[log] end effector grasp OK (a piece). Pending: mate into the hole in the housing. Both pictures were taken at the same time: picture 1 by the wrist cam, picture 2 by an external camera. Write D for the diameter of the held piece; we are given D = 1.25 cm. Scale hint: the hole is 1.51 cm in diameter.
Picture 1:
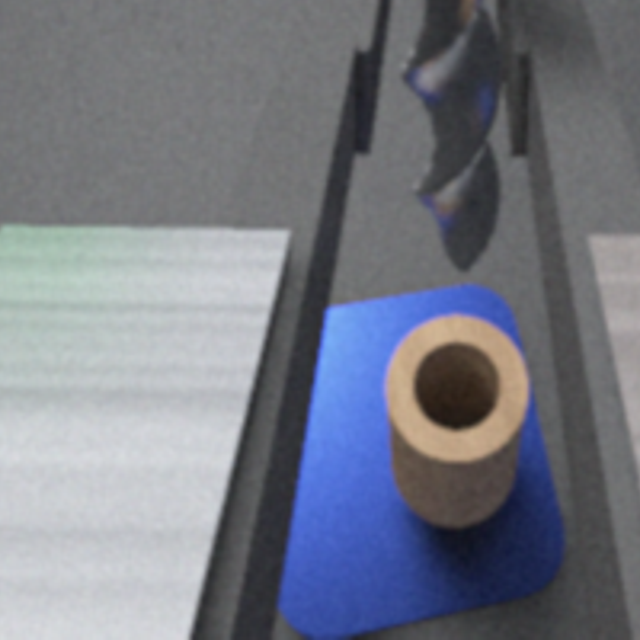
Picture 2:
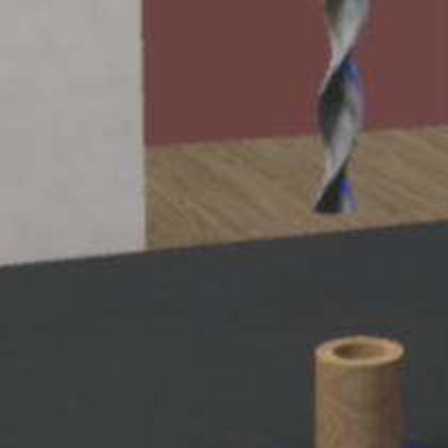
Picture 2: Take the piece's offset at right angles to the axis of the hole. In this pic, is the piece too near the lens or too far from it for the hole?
Too near
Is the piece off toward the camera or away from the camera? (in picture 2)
toward the camera
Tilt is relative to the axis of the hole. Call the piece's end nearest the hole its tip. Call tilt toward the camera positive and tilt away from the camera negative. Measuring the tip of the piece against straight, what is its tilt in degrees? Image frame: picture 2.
-2.1°
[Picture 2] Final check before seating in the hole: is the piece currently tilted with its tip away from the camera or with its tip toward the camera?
It is tilted with its tip 2.1° away from the camera.
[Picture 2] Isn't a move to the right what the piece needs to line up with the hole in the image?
Yes
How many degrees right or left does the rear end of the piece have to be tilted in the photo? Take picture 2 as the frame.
2.9° left.
